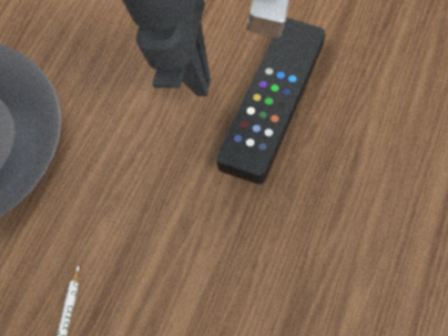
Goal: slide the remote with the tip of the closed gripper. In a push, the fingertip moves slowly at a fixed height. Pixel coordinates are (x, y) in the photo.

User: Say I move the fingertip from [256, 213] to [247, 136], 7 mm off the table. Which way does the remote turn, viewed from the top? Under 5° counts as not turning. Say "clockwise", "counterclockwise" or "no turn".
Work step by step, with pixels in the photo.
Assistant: In the photo, it goes mostly up.
The center of mass is at [273, 96].
The push's line passes left of the center of mass.
Pushing up, left of the center of mass, turns it clockwise.
Answer: clockwise
